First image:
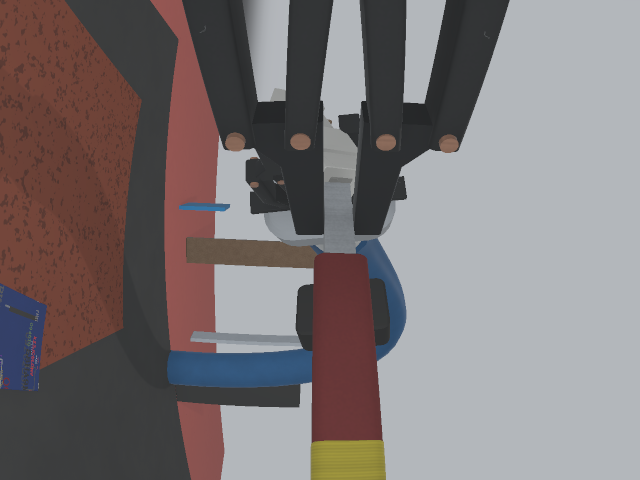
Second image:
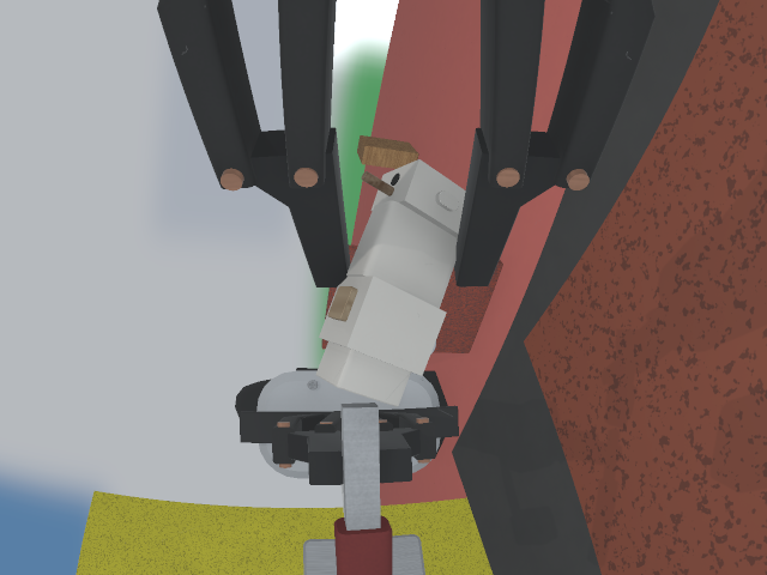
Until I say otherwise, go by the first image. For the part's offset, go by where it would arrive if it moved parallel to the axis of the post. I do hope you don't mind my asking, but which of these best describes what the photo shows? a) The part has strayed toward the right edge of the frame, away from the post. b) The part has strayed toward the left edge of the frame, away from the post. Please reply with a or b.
a
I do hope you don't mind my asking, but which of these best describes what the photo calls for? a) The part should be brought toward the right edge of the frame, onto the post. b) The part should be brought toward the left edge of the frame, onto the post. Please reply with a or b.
b
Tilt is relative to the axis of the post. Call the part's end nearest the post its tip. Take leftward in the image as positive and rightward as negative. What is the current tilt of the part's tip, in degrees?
-21°
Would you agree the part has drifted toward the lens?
No
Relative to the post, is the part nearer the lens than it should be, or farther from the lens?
Farther
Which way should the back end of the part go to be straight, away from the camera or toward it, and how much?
Away from the camera, 5 degrees.
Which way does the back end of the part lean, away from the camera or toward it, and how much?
Toward the camera, 5 degrees.
